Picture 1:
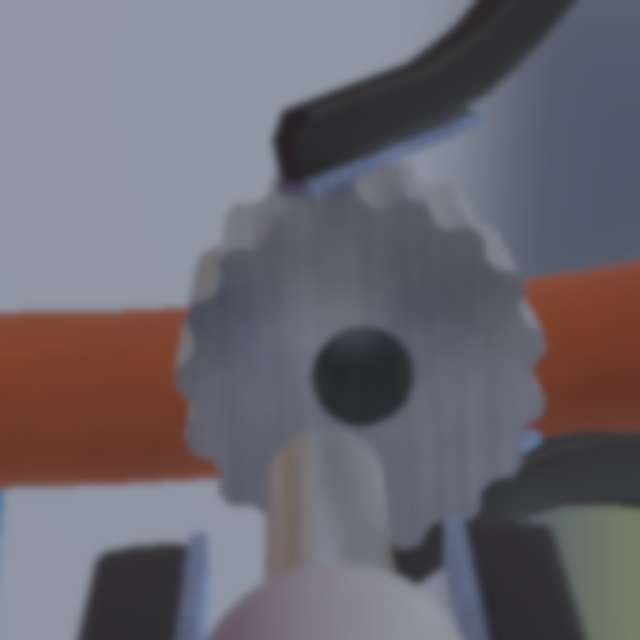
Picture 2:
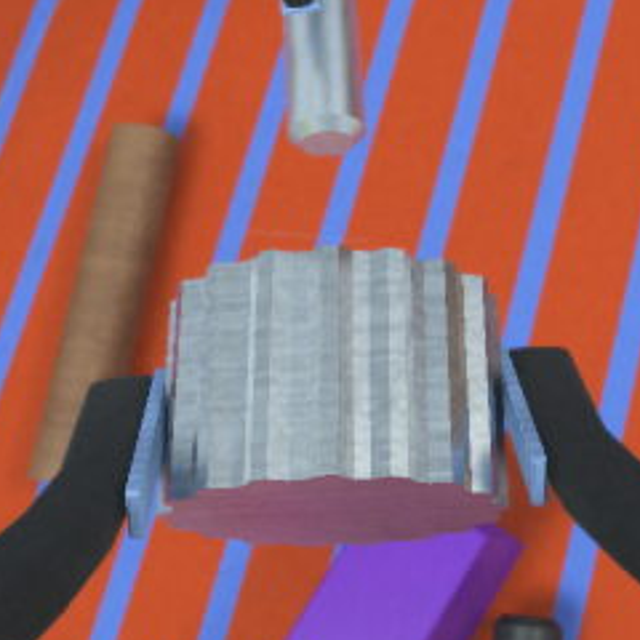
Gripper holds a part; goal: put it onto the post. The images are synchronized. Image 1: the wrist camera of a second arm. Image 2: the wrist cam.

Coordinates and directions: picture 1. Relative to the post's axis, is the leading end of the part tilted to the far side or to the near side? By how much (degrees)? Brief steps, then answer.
Leading end at (363, 376)
20 mm back along its center line: (353, 318)
If it were straight, that would be at (356, 305)
The difference has a component of 12.2 px to the far side
At about 9.88 px/mm, that's 12.2 / 9.88 = 1.2 mm
Its back end leans asin(1.2 / 20) = 3° that way, so its leading end points to the near side
Answer: Near side, 3 deg
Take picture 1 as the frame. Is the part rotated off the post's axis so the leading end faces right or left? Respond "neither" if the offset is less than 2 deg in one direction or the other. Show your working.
Leading end at (363, 376)
20 mm back along its center line: (353, 318)
If it were straight, that would be at (356, 305)
The difference has a component of 2.9 px left
At about 10.35 px/mm, that's 2.9 / 10.35 = 0.3 mm
Its back end leans asin(0.3 / 20) = 1° that way, so its leading end points right
Answer: neither
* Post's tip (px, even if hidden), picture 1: (325, 475)
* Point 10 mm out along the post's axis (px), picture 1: (323, 426)
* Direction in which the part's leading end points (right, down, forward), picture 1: [0.12, 0.13, -0.99]
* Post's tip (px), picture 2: (327, 143)
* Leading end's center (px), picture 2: (335, 306)
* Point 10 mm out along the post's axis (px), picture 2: (332, 227)
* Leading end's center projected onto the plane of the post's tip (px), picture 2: (325, 128)
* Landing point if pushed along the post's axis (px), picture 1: (372, 467)
